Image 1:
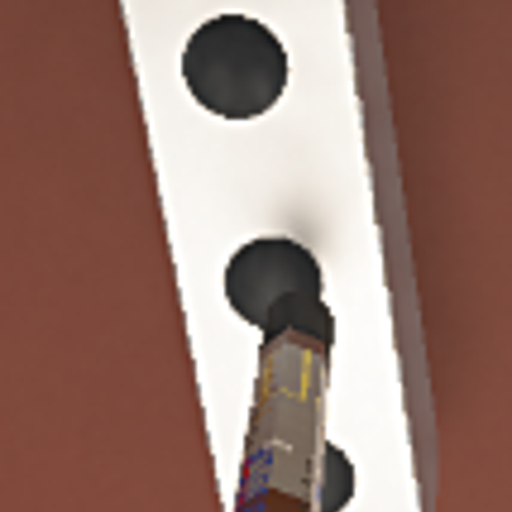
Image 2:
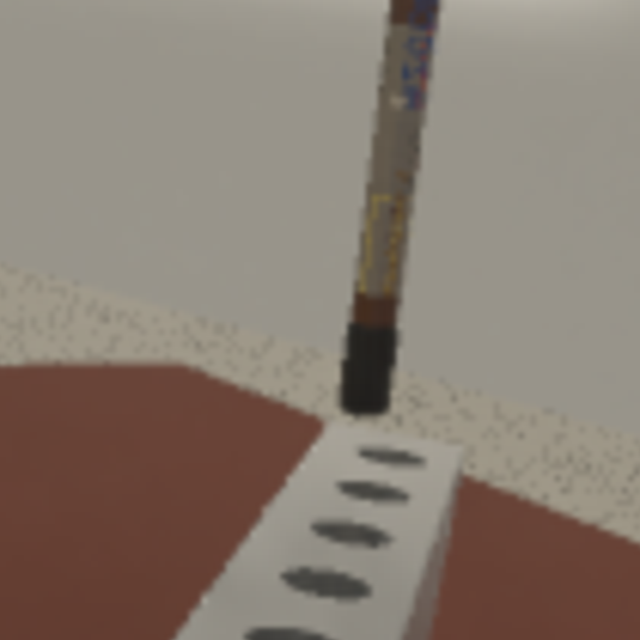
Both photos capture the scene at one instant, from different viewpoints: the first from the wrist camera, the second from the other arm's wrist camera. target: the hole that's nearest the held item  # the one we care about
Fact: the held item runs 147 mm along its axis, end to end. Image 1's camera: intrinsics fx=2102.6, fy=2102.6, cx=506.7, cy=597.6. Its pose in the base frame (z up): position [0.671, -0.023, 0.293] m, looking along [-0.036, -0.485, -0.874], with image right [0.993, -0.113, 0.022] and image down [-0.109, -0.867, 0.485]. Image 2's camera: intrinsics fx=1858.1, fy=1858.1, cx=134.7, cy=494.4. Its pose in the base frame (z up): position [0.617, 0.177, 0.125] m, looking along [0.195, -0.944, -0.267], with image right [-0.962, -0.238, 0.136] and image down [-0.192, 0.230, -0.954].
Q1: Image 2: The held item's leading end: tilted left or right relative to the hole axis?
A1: right

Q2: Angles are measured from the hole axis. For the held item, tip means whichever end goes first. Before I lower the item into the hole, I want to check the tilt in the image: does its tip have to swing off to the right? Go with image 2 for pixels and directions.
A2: No

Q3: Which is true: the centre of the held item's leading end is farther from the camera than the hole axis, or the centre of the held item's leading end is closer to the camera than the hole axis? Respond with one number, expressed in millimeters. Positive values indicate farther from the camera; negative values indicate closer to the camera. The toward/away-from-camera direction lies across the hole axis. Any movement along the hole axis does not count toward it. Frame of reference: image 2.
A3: 0.8
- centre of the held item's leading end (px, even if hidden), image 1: x=299, y=322
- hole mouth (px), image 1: x=273, y=284
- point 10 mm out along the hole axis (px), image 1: x=267, y=314
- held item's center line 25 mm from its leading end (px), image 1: x=290, y=395
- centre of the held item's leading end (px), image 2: x=362, y=412
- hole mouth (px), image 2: x=373, y=492
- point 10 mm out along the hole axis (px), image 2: x=384, y=431
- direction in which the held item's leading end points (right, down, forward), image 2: [-0.09, 0.94, 0.32]
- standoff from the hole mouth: 12.2 mm
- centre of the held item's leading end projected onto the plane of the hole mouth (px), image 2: x=349, y=486
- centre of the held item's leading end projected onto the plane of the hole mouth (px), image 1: x=306, y=284

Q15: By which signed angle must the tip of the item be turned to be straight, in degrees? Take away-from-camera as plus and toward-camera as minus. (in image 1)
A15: -3.9°

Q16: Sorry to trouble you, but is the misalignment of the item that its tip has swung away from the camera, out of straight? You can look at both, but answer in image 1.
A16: Yes
